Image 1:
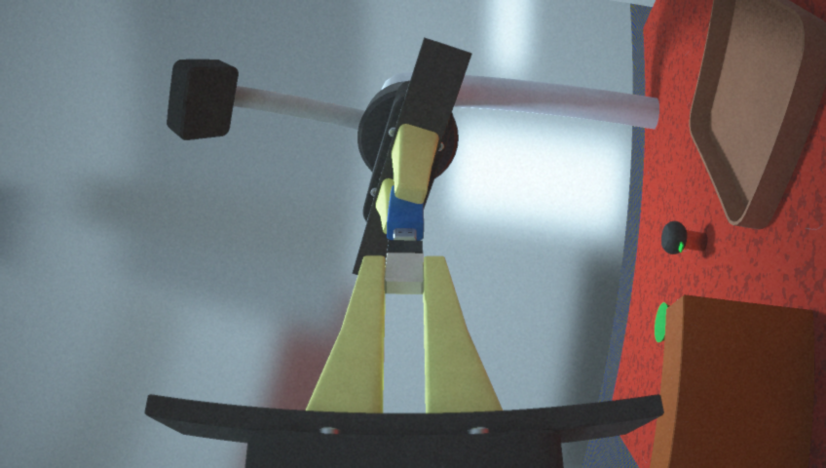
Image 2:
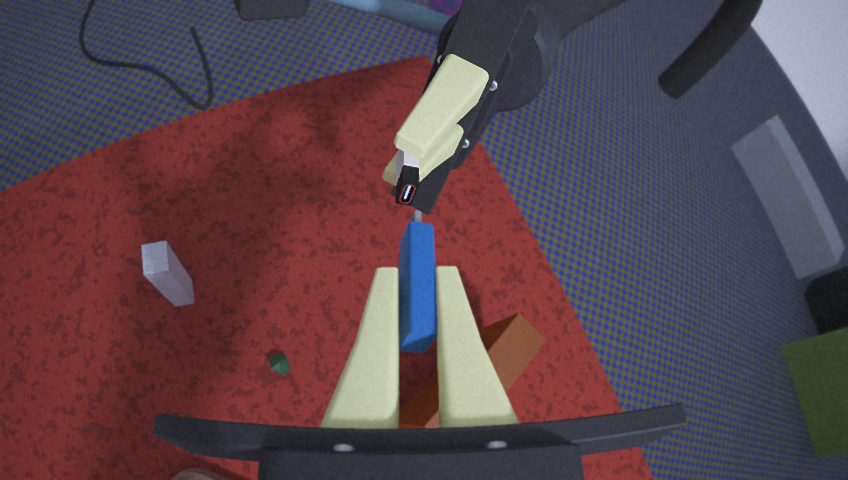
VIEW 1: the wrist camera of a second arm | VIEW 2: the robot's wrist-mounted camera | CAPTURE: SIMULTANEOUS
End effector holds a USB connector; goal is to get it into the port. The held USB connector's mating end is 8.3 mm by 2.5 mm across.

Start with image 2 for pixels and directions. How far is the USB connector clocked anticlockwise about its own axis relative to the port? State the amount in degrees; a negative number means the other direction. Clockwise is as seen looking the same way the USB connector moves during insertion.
0
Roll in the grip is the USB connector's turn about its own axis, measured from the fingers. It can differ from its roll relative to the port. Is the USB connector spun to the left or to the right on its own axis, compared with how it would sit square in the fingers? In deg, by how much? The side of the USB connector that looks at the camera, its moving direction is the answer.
right, 16°
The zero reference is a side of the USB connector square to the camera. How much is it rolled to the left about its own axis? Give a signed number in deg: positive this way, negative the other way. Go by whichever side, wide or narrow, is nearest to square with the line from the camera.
-16
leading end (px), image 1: (404, 239)
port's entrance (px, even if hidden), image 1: (405, 247)
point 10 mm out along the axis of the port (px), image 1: (405, 233)
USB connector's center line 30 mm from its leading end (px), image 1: (406, 206)
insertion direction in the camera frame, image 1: [-0.02, 0.45, -0.89]
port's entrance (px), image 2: (407, 194)
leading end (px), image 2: (415, 217)
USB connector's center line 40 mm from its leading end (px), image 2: (417, 329)
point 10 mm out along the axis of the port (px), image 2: (407, 216)
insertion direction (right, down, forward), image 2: [-0.02, -0.80, 0.60]
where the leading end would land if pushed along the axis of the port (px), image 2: (414, 194)
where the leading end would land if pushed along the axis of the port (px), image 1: (404, 254)
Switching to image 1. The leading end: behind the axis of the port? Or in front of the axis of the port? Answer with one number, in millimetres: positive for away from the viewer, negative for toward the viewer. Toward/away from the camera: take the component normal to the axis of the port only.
2.5
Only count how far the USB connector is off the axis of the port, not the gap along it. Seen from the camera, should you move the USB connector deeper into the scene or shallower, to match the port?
Shallower
